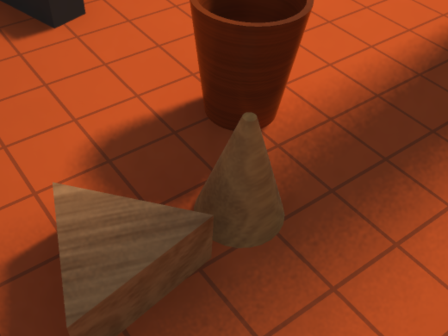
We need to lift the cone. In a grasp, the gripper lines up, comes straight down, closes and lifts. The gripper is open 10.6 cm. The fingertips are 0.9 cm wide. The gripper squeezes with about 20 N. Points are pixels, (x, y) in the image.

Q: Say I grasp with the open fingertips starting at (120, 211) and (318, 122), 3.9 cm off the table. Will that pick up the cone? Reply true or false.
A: true
